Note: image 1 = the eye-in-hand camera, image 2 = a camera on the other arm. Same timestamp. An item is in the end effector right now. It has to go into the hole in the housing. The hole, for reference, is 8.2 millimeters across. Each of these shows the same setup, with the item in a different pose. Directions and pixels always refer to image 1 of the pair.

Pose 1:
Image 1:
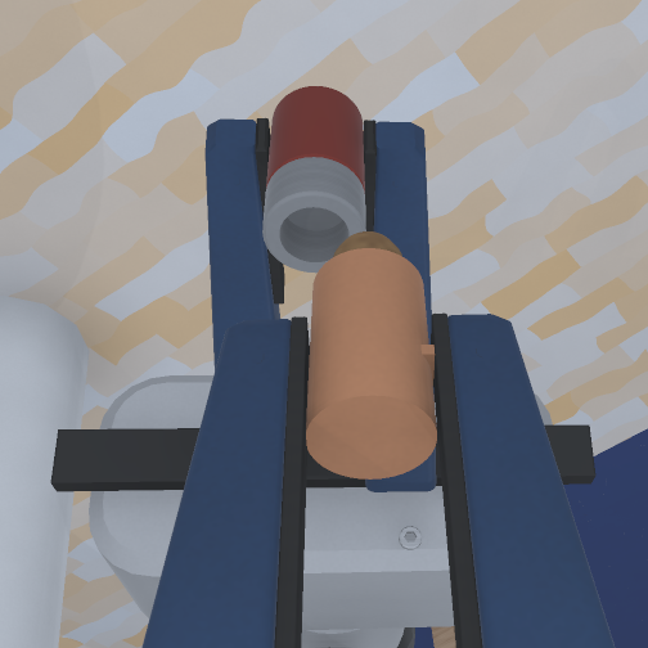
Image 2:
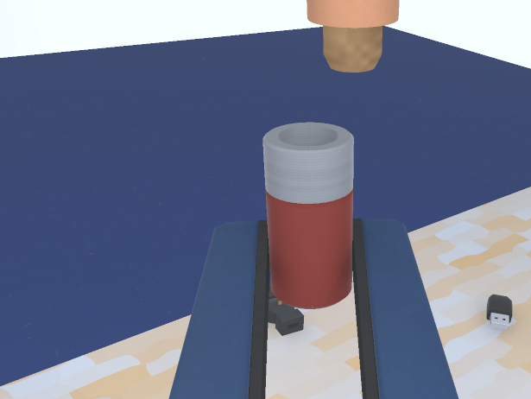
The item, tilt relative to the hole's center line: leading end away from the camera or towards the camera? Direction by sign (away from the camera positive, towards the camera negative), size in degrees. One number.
-1

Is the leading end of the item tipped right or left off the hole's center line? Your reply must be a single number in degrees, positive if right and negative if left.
0

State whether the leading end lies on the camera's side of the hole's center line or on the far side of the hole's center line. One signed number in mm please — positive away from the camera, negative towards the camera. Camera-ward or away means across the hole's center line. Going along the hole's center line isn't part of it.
-4.1
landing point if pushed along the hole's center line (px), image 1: (366, 208)
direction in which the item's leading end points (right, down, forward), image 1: [-0.06, -0.73, 0.68]

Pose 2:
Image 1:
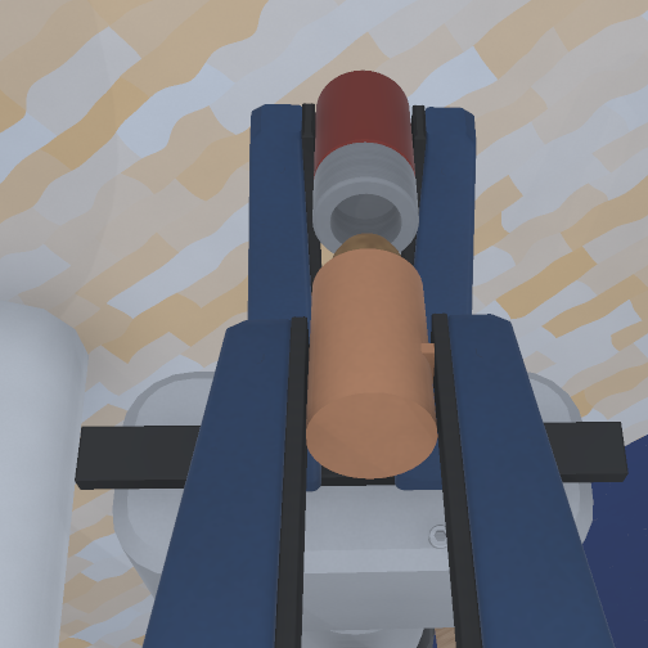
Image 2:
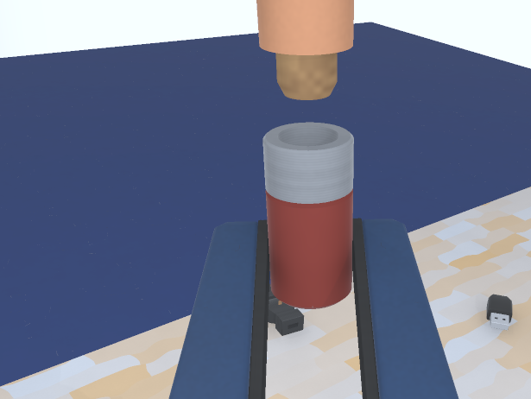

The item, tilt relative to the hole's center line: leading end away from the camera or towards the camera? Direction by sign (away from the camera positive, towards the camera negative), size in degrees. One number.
0

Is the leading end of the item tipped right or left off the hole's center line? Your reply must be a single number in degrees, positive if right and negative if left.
0

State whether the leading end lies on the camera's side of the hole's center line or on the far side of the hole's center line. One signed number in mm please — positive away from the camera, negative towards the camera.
0.0
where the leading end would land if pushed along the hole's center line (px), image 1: (366, 223)
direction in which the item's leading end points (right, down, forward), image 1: [-0.06, -0.71, 0.70]

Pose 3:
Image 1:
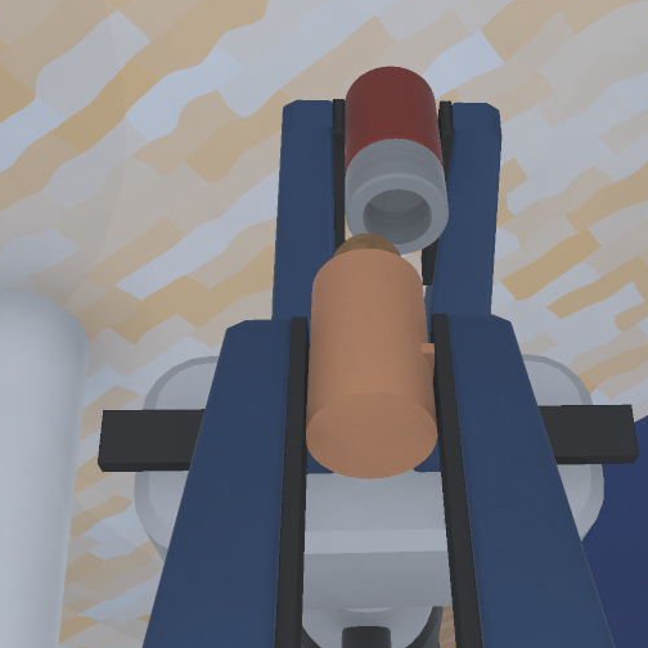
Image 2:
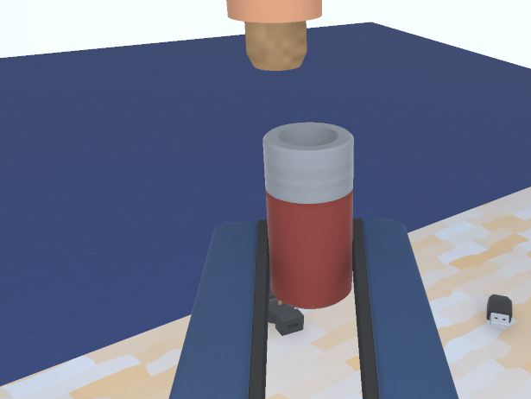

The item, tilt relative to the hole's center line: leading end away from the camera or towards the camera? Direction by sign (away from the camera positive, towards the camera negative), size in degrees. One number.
+1

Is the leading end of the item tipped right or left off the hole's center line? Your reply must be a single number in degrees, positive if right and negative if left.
0

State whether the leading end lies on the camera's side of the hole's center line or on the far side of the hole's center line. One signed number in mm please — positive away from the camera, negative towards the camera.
-2.0
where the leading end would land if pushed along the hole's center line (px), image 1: (365, 205)
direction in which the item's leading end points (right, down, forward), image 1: [-0.06, -0.71, 0.70]
